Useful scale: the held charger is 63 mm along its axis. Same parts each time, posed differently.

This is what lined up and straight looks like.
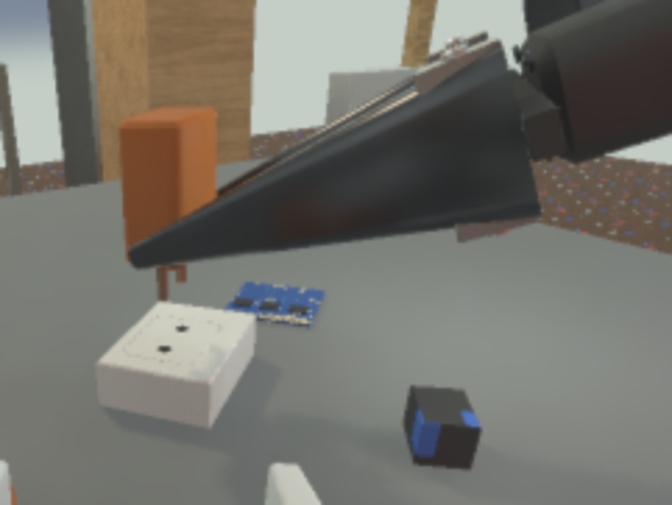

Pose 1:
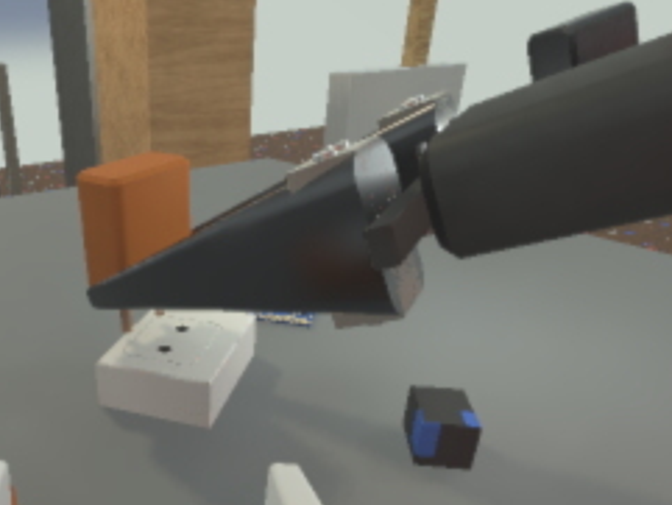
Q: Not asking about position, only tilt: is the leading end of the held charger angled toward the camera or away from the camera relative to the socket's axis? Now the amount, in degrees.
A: 2° away
